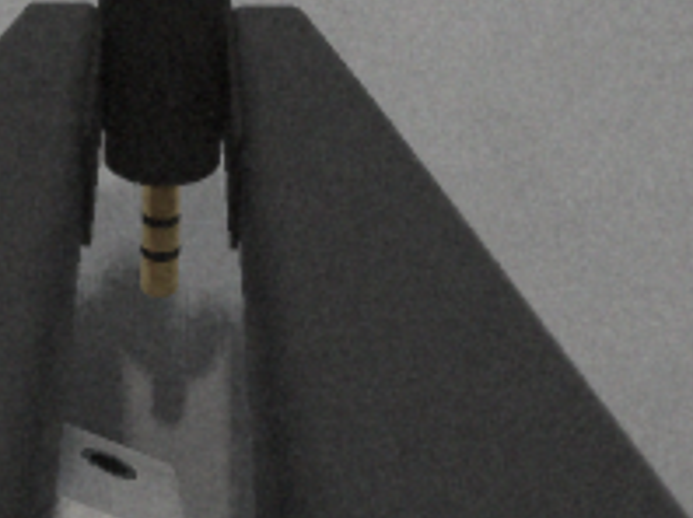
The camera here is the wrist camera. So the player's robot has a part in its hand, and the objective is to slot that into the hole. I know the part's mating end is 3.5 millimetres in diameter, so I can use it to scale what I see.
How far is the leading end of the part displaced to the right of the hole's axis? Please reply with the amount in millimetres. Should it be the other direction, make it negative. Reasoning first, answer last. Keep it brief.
Tip at (159, 290), hole at (108, 464)
Gap along the axis ≈ 16.7 mm
Pushed straight in, it lands at (89, 456)
Its miss has a component of 21.3 px to the left
Scale that way ≈ 10.87 px/mm
Offset = 21.3 / 10.87 = 2.0 mm
Final answer: -2.0
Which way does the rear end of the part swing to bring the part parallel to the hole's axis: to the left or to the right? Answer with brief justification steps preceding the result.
Tip at (159, 290)
20 mm back along its center line: (163, 96)
If it were straight, that would be at (244, 91)
The difference has a component of 69.7 px to the left
At about 11.2 px/mm, that's 69.7 / 11.2 = 6.2 mm
Its rear end leans asin(6.2 / 20) = 18° that way, so its tip points to the right
Final answer: right
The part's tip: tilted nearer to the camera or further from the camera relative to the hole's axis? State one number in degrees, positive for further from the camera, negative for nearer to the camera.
25
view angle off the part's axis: 56 degrees
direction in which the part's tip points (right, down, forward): [-0.01, 0.92, 0.39]
